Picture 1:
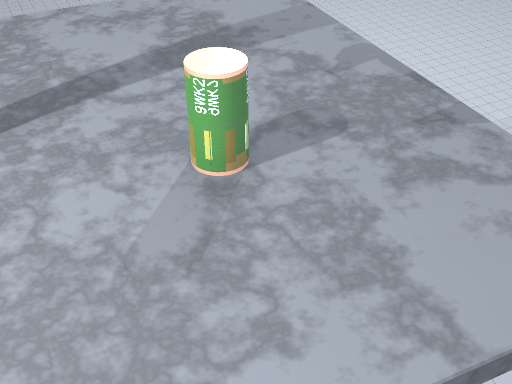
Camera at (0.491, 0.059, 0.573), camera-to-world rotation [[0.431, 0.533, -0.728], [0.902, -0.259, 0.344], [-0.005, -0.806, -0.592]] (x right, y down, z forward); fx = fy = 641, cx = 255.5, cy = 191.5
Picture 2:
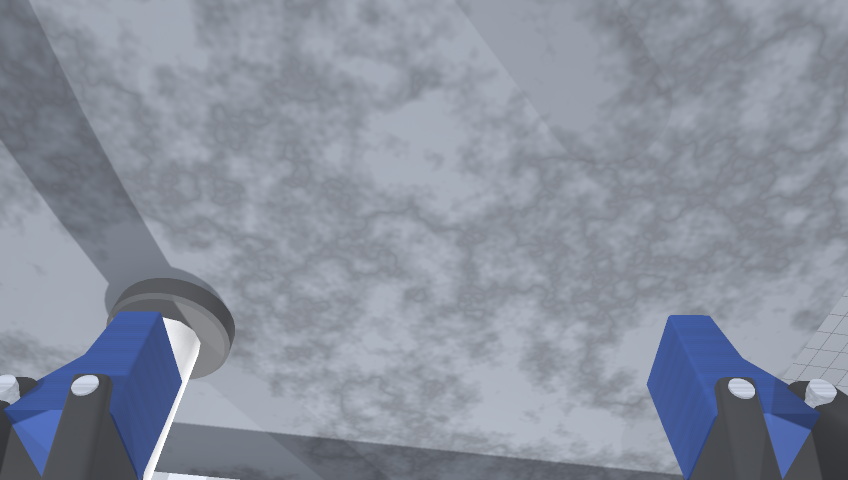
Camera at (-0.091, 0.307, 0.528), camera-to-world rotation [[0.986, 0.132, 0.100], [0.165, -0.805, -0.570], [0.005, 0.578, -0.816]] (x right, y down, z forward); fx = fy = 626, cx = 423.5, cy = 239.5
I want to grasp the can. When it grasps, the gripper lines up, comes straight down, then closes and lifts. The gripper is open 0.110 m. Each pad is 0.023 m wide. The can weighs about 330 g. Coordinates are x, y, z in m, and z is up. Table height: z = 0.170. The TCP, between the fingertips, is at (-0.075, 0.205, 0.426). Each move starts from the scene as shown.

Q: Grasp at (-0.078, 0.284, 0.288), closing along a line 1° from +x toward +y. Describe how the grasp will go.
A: It's held firmly, and lifts cleanly.

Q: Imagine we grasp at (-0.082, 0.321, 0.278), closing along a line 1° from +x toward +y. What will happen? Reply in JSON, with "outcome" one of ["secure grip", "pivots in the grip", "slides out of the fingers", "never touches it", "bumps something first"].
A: {"outcome": "slides out of the fingers"}
